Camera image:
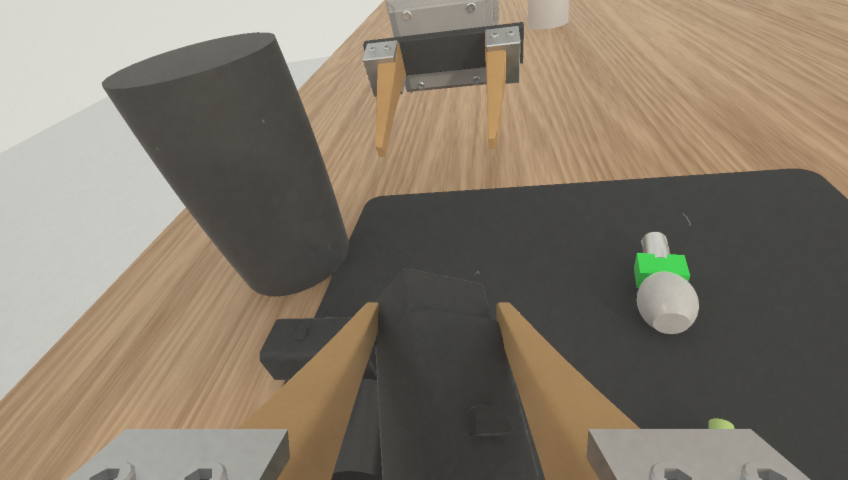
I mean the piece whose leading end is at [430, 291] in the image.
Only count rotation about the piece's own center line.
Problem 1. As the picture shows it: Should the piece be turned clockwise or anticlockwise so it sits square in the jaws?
anticlockwise
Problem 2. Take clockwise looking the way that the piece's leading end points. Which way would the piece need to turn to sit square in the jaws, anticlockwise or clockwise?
anticlockwise
